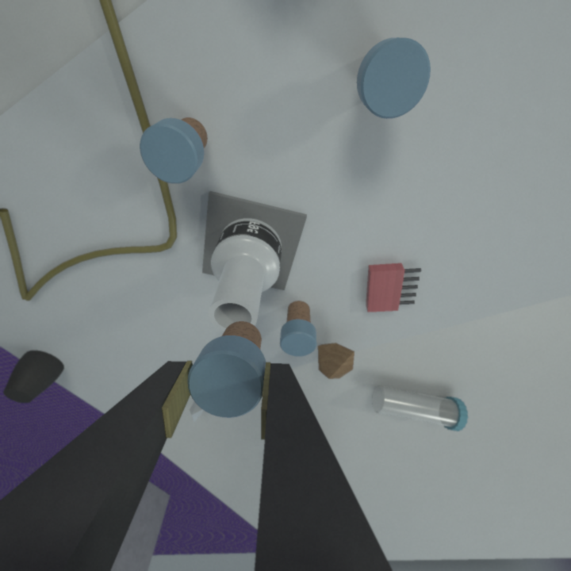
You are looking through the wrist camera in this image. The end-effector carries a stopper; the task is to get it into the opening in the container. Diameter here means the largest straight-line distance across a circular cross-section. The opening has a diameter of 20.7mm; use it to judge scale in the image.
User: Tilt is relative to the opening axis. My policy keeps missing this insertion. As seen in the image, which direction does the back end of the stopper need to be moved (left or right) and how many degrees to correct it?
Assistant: Right, 4 degrees
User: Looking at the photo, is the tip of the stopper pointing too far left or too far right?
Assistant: It's pointing too far right.
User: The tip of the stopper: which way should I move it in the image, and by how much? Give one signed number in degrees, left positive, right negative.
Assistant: 4°
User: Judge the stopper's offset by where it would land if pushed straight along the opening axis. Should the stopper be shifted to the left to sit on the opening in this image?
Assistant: Yes
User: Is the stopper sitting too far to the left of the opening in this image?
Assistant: No
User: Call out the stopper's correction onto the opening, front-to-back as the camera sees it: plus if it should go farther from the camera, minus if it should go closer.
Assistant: +5.7 mm
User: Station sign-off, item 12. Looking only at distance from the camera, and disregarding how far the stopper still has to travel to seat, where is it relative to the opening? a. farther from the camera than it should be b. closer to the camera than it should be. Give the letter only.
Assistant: b
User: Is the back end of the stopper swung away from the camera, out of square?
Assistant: No
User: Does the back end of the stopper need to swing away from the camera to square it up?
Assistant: Yes
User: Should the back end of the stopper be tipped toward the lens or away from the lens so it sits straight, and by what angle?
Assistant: Away from the lens, 23°
